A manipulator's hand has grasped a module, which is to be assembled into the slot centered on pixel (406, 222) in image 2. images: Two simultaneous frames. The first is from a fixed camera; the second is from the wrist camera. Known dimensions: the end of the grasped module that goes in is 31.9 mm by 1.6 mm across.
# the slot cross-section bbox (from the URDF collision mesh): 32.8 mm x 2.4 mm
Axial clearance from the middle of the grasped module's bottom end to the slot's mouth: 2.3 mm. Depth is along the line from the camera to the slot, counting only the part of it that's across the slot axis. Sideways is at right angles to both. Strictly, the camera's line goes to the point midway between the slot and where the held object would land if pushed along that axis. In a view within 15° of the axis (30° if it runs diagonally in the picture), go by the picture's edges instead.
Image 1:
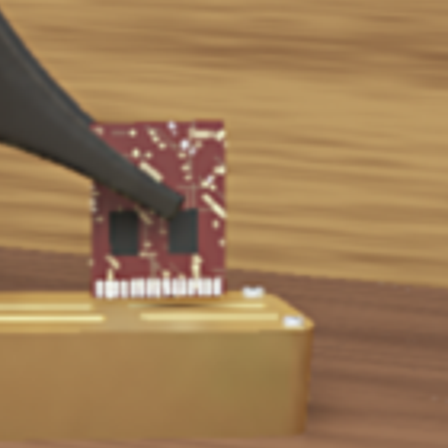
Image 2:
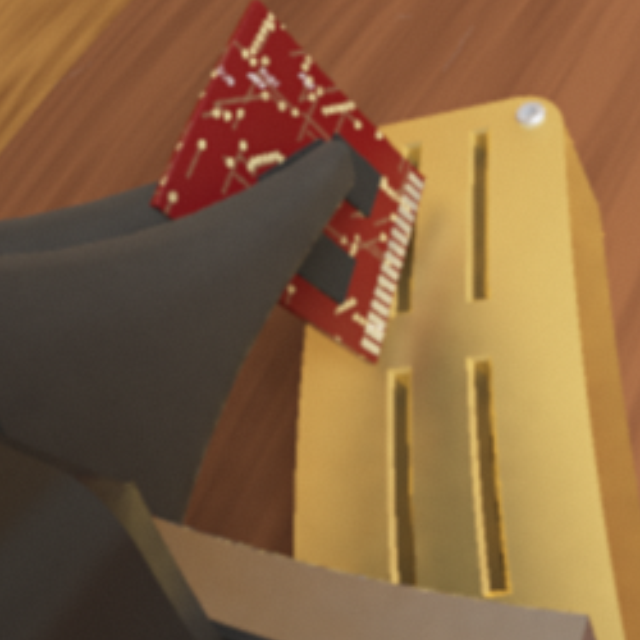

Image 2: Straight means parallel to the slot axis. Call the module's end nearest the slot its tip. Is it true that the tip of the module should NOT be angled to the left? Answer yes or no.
no
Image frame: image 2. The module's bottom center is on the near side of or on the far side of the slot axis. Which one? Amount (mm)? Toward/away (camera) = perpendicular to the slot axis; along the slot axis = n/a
near side, 8.7 mm
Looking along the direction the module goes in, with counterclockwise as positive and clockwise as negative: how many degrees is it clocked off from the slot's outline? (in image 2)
-14.4°
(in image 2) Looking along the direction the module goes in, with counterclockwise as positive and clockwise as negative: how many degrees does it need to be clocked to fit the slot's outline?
14.4°
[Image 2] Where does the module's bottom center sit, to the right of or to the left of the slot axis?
left
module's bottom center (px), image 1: x=158, y=297
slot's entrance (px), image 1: x=198, y=305
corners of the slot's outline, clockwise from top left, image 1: x=130, y=305, x=262, y=304, x=265, y=306, x=133, y=307
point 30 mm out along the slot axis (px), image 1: x=206, y=182
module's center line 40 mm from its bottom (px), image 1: x=157, y=129
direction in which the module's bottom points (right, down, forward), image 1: [0.02, 1.00, 0.08]
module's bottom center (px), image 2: x=398, y=267
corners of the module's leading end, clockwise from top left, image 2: x=419, y=179, x=427, y=178, x=377, y=365, x=369, y=365
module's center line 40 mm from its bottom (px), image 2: x=213, y=102
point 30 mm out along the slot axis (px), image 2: x=323, y=92
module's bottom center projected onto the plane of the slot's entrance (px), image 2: x=404, y=275
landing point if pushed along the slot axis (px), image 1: x=157, y=306
